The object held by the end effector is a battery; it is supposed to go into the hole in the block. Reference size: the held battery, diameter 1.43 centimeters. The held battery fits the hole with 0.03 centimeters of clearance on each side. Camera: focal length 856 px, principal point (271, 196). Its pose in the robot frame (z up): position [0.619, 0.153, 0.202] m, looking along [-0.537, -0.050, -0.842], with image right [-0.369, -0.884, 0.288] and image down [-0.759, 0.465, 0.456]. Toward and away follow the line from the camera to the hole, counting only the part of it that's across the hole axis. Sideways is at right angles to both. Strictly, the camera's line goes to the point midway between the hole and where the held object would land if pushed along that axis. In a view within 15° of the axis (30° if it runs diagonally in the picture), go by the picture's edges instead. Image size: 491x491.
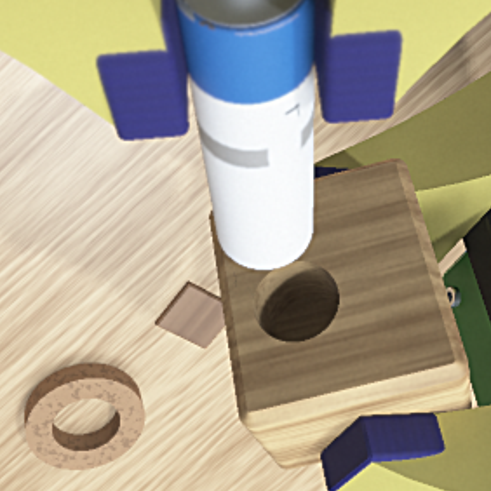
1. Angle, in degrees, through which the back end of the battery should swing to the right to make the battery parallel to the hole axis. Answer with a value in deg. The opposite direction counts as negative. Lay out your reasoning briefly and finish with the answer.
Tip at (264, 227)
30 mm back along its center line: (253, 102)
If it were straight, that would be at (208, 108)
The difference has a component of 43.7 px to the right
At about 8.36 px/mm, that's 43.7 / 8.36 = 5.2 mm
Its back end leans asin(5.2 / 30) = 10° that way, so its tip points to the left
Answer: -10

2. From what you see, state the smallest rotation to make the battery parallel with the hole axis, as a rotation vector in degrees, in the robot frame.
[-4, 4, 9]

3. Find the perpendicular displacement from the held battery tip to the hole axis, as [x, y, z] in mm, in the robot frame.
[-0.7, 0.6, 1.5]

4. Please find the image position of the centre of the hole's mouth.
(296, 300)

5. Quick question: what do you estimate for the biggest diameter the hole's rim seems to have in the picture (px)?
88 px

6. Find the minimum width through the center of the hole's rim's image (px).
78 px

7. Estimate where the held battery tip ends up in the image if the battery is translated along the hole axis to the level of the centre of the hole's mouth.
(295, 291)
